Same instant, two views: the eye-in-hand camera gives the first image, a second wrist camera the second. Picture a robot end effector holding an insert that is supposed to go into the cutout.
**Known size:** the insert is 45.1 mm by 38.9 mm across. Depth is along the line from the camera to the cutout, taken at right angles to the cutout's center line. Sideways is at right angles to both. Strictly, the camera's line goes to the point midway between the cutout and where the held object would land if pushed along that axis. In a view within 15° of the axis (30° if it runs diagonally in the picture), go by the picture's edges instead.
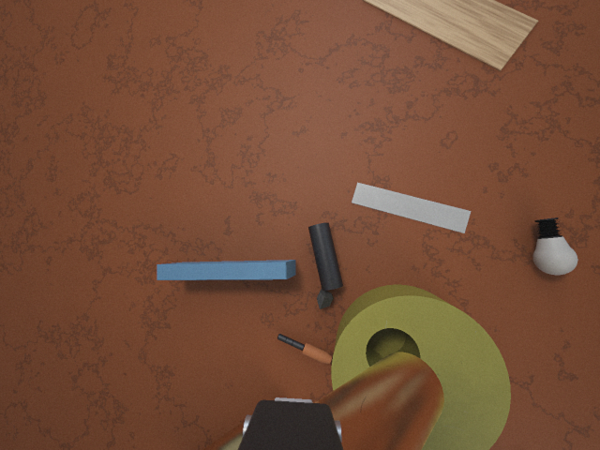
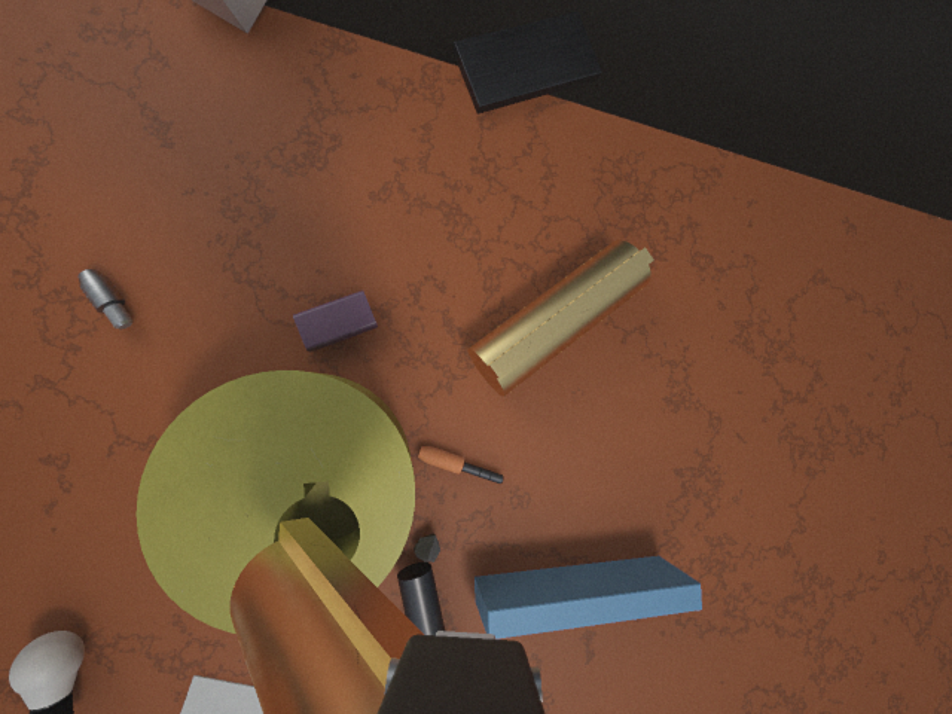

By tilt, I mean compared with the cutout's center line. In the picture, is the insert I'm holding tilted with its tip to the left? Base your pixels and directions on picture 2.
Yes

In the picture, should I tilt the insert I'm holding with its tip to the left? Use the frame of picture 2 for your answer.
No

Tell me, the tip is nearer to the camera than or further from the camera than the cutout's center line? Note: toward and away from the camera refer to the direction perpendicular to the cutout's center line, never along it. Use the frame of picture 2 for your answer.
Further

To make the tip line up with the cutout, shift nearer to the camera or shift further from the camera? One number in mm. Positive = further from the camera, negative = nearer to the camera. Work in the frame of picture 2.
-1.6

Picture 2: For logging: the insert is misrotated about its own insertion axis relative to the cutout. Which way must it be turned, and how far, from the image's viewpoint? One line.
counterclockwise 6 degrees

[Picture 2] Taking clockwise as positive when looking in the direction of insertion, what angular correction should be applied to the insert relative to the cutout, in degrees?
-6°
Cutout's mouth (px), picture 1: (392, 354)
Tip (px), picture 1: (407, 387)
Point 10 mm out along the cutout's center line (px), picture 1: (394, 360)
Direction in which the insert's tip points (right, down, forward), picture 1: [0.63, 0.13, 0.77]
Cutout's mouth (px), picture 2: (317, 536)
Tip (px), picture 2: (288, 588)
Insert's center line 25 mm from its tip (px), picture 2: (309, 621)
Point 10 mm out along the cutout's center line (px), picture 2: (313, 544)
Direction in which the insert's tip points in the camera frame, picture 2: [-0.62, -0.02, 0.78]
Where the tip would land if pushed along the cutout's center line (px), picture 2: (314, 539)
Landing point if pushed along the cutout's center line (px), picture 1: (394, 353)
